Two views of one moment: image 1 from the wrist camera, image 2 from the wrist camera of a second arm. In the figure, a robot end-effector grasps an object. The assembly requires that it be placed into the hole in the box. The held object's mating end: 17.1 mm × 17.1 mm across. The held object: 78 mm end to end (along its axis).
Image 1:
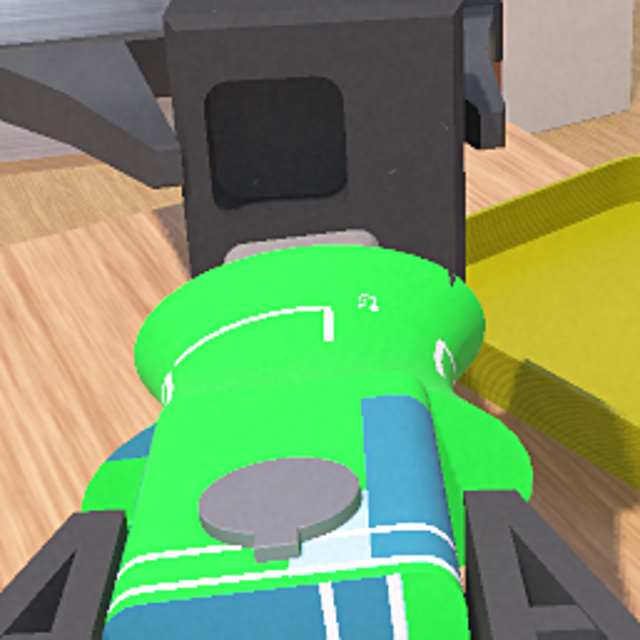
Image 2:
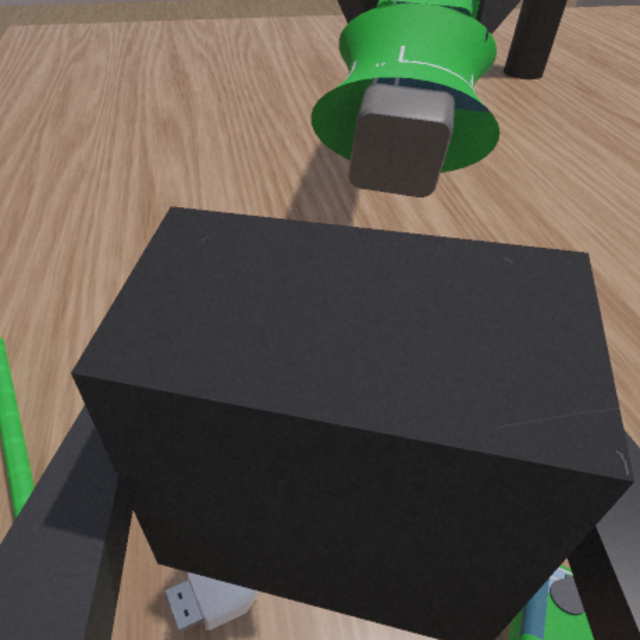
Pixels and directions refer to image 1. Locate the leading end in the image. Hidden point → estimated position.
(309, 309)

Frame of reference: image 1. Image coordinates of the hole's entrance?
(277, 149)

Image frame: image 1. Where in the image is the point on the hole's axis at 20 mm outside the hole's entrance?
(273, 190)

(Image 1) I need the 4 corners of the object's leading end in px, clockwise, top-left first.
(225, 247), (374, 229), (390, 368), (248, 386)

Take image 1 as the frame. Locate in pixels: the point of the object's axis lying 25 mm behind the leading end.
(308, 397)

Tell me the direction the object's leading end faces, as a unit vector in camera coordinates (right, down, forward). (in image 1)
[-0.02, -0.47, 0.88]

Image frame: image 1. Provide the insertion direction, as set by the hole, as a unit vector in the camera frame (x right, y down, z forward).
[-0.02, -0.49, 0.87]

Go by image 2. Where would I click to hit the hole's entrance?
(402, 345)

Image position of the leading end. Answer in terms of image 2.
(396, 157)

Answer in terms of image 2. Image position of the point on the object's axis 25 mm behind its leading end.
(407, 93)

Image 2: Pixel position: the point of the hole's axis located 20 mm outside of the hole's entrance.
(414, 243)

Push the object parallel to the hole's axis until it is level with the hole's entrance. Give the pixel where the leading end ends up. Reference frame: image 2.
(361, 363)

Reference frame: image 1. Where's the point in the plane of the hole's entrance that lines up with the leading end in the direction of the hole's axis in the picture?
(311, 180)

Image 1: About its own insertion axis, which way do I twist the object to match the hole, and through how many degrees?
Clockwise, through 4 degrees.

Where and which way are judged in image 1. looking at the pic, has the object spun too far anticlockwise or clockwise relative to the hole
anticlockwise

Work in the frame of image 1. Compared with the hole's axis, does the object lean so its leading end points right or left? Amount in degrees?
0°

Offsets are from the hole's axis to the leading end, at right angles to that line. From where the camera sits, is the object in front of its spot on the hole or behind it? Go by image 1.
behind

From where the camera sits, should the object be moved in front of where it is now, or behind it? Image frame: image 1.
in front

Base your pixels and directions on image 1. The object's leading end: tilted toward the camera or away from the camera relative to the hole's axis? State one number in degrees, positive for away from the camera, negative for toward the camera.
2

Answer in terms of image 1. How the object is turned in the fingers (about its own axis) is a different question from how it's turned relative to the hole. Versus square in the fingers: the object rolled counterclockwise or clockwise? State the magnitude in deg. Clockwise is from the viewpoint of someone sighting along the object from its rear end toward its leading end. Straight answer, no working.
Counterclockwise, 4°
